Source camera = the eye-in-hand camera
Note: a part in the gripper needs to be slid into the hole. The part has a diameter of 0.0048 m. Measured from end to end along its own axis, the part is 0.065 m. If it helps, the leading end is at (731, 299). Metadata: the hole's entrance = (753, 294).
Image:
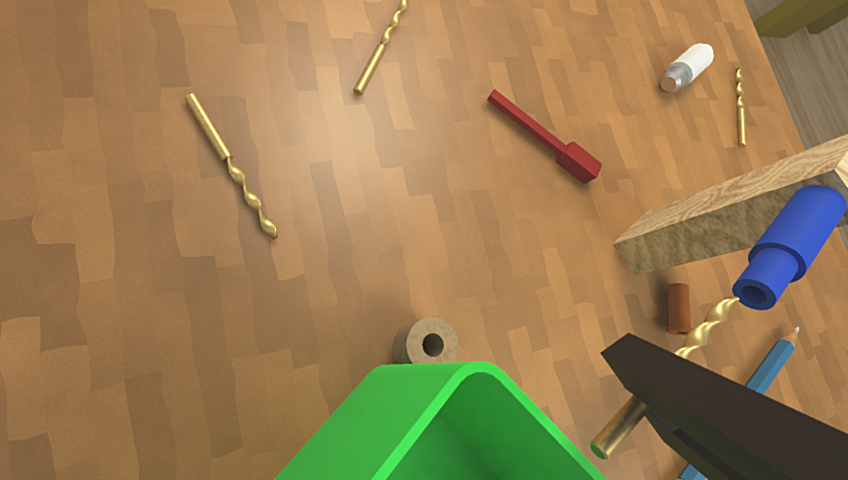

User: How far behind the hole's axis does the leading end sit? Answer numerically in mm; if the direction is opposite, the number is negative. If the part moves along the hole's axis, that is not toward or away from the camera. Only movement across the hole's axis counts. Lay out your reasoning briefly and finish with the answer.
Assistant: Leading end at (731, 299), hole at (753, 294)
Gap along the axis ≈ 8.8 mm
Pushed straight in, it lands at (743, 282)
Its miss has a component of 6.3 px toward the viewer
Scale that way ≈ 2.54 px/mm
Offset = 6.3 / 2.54 = 2.5 mm
Answer: -2.5

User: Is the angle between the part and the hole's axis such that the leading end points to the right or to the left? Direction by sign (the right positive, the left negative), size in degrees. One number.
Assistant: 3

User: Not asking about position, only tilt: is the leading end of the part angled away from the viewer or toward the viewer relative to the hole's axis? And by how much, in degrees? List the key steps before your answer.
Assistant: Leading end at (731, 299)
50 mm back along its center line: (635, 409)
If it were straight, that would be at (642, 419)
The difference has a component of 3.4 px toward the viewer
At about 2.07 px/mm, that's 3.4 / 2.07 = 1.6 mm
Its tail end leans asin(1.6 / 50) = 2° that way, so its leading end points away from the viewer
Answer: away, 2°
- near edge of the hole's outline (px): (758, 287)
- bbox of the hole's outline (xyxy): [740, 285, 766, 303]
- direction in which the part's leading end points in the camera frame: [0.76, -0.47, 0.44]
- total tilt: 3°
